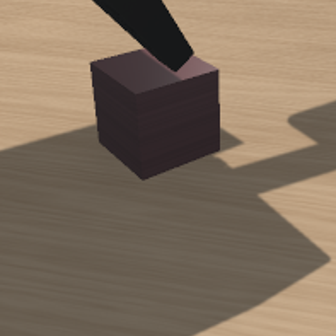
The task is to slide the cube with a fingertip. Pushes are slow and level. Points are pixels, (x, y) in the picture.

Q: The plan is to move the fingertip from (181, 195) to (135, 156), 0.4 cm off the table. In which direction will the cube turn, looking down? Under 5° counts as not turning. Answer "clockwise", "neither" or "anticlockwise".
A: clockwise
